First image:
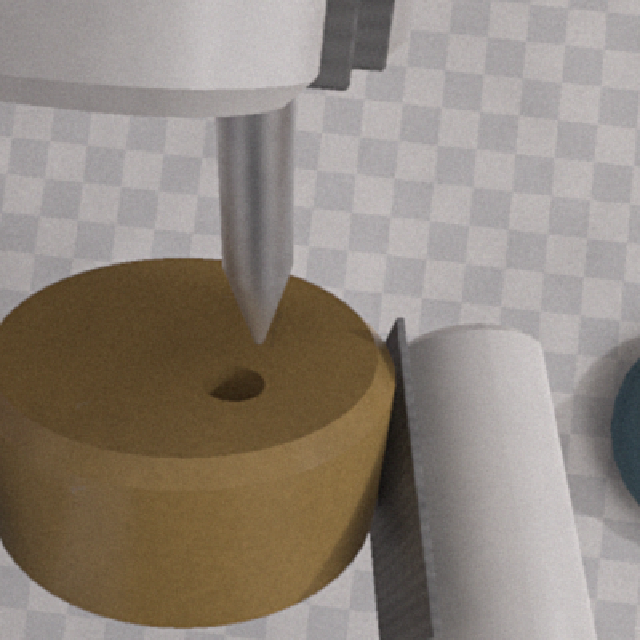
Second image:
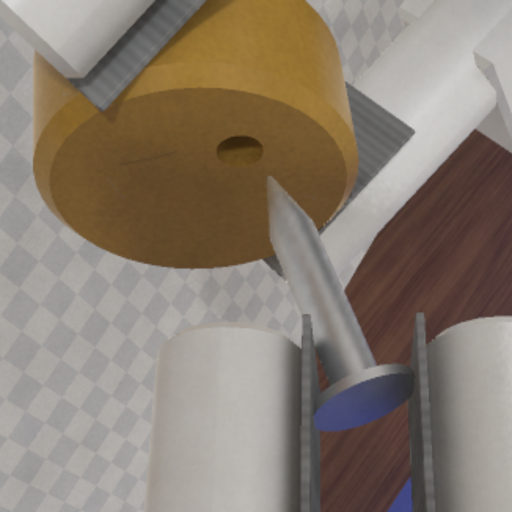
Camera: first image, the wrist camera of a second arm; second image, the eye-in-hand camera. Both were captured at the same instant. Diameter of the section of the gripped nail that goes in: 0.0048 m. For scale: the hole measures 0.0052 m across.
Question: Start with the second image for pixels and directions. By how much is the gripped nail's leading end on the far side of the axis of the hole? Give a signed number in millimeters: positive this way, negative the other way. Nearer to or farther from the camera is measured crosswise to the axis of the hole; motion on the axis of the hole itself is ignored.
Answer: -2.9
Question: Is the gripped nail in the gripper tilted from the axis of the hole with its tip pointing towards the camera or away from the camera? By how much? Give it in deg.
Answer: Away, 1 degree
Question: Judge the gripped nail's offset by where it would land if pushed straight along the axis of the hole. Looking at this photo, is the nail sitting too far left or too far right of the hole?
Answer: It's sitting too far right.
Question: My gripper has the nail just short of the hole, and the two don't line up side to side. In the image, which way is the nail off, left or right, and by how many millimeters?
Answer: Right, 2.7 mm
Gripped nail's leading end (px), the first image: (258, 340)
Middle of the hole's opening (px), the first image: (233, 383)
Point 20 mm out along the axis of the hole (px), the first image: (242, 138)
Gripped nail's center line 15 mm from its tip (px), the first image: (256, 160)
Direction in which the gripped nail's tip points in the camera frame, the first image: [0.07, 0.70, 0.71]
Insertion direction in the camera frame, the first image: [0.00, 0.84, 0.55]
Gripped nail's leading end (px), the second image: (269, 178)
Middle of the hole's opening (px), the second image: (239, 151)
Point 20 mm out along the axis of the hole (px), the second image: (259, 310)
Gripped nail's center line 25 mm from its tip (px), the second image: (356, 381)
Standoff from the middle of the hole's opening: 6.1 mm
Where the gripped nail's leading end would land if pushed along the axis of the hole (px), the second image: (262, 131)
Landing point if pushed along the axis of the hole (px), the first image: (254, 409)
